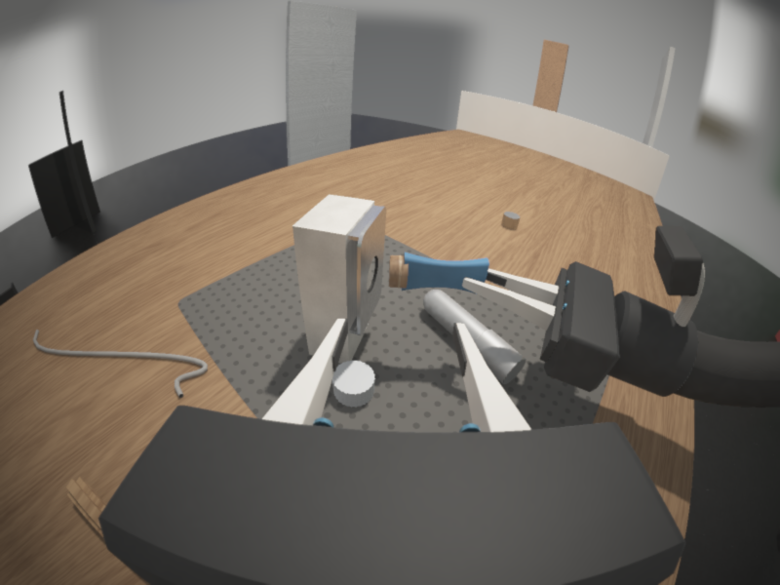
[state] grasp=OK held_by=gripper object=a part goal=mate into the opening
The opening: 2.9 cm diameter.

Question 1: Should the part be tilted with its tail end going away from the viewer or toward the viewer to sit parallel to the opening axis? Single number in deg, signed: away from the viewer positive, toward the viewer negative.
-12
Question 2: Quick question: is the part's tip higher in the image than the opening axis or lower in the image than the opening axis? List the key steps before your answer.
Leading end at x=389, y=271, opening at x=372, y=274
Gap along the axis ≈ 13.5 mm
Pushed straight in, it lands at x=373, y=267
Its miss has a component of 6.5 px toward the top of the picture
Scale that way ≈ 1.24 px/mm
Offset = 6.5 / 1.24 = 5.2 mm
Answer: Higher
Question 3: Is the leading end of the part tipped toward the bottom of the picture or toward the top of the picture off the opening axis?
Down
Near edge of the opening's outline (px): x=368, y=273
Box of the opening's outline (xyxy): [367, 257, 378, 291]
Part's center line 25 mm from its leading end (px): x=420, y=272
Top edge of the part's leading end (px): x=390, y=255
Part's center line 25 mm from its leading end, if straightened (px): x=420, y=277
